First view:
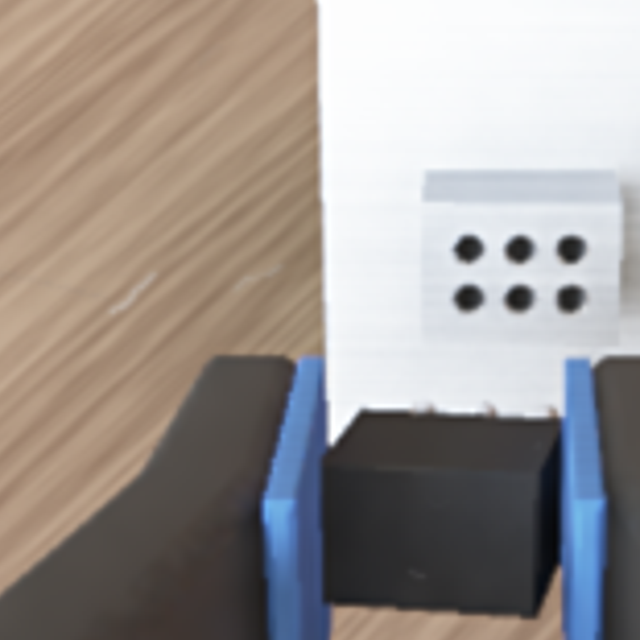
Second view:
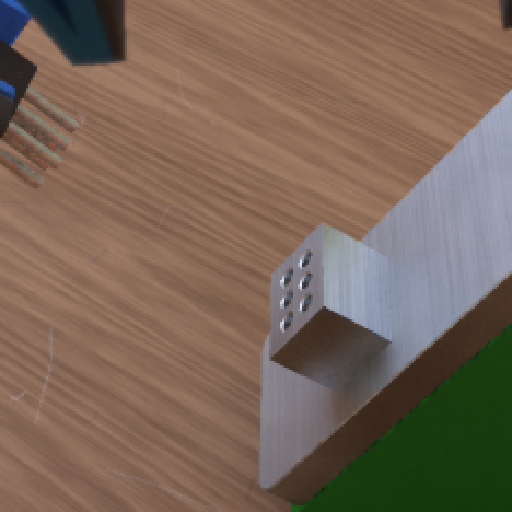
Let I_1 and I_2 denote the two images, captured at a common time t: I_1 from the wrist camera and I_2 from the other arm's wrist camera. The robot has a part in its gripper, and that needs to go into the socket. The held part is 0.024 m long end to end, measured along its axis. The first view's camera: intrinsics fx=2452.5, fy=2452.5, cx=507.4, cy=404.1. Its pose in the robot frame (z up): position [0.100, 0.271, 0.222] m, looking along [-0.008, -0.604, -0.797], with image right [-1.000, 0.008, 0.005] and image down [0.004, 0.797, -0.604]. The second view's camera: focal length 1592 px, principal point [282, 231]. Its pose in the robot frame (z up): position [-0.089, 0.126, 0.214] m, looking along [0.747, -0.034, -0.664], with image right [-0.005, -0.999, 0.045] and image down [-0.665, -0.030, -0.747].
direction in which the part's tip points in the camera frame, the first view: [0.17, -0.28, 0.95]
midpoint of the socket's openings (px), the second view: [296, 289]
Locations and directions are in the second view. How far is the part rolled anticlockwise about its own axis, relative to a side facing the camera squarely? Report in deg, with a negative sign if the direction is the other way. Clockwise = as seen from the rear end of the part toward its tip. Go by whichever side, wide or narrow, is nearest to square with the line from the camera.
-35
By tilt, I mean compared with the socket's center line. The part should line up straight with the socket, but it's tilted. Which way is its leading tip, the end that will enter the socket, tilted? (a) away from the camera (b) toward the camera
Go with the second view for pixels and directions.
b
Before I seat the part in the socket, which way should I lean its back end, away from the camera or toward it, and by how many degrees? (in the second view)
Toward the camera, by 6 degrees.
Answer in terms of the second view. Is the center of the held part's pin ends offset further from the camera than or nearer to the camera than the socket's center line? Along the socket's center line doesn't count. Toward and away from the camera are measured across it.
further
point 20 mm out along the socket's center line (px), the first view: [521, 339]
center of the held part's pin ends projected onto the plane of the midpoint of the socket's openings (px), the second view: [293, 279]
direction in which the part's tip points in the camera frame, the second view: [0.77, 0.58, 0.28]
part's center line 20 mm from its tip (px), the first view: [438, 521]
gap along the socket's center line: 44.4 mm
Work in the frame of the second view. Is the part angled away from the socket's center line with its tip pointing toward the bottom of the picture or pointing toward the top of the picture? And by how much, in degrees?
down, 9 deg
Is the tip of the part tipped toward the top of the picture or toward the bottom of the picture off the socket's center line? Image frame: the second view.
down
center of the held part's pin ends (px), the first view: [485, 442]
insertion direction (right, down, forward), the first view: [0.00, -0.34, 0.94]
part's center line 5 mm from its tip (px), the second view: [31, 136]
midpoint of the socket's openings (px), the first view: [520, 275]
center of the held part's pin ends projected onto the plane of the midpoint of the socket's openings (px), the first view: [489, 282]
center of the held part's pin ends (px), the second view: [57, 156]
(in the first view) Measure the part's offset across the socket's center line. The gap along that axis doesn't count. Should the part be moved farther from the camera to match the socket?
No
